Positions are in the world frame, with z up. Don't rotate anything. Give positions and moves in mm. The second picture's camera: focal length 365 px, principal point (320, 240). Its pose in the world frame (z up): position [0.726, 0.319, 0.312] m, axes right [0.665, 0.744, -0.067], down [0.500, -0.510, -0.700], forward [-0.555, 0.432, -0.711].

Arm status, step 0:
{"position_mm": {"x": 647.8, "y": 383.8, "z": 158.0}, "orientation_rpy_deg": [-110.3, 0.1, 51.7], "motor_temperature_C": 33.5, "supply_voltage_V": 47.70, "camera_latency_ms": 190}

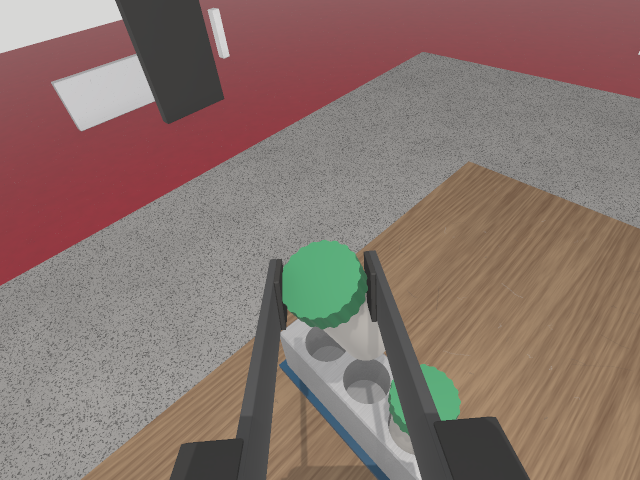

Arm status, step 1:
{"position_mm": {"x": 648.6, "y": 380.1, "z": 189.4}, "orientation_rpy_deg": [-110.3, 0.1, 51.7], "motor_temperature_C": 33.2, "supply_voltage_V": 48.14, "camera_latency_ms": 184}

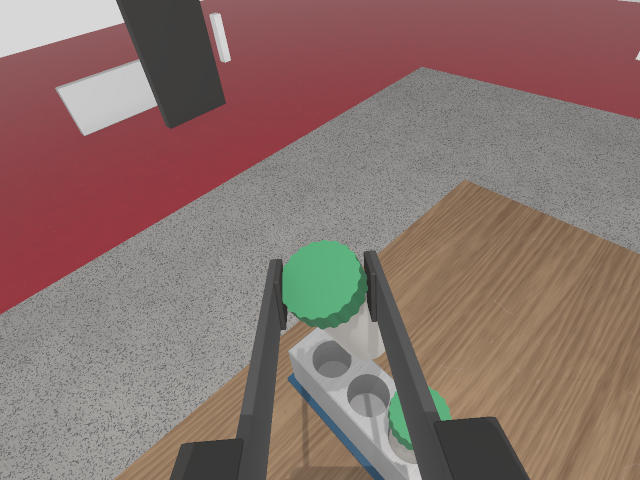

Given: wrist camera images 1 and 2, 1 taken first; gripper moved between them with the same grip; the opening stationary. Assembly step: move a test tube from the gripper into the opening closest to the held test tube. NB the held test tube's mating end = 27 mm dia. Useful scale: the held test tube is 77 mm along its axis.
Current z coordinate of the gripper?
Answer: 189.4
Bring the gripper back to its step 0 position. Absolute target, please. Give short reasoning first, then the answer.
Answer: Now at {"x": 648.6, "y": 380.1, "z": 189.4}
Move by {"x": -0.8, "y": 3.7, "z": -31.4}
x: 648.6 - 0.8 = 647.8
y: 380.1 + 3.7 = 383.8
z: 189.4 - 31.4 = 158.0
=> {"x": 647.8, "y": 383.8, "z": 158.0}
